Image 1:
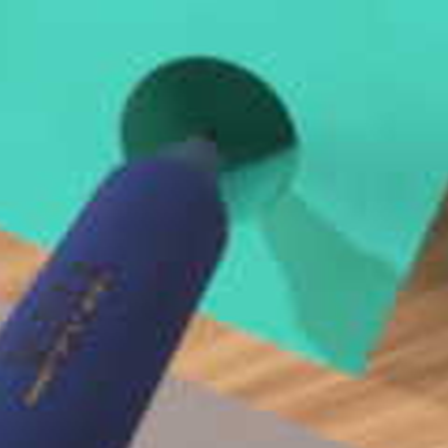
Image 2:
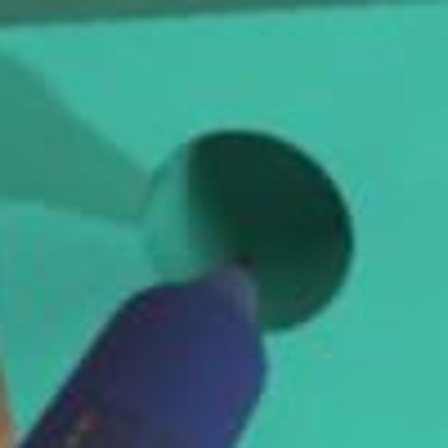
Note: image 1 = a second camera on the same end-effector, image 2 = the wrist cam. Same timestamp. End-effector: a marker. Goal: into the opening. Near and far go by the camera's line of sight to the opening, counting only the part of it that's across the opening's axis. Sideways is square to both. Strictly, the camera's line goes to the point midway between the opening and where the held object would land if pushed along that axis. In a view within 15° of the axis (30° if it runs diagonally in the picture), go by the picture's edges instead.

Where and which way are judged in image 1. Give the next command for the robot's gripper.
It's lined up and straight, so slide it straight in.
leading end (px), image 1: (212, 134)
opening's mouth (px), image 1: (209, 143)
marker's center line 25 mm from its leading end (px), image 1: (168, 209)
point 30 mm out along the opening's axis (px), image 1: (155, 235)
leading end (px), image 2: (245, 261)
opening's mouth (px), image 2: (246, 234)
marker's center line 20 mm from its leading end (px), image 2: (205, 328)
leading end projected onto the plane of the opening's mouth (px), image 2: (249, 254)
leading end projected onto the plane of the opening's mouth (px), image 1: (215, 128)
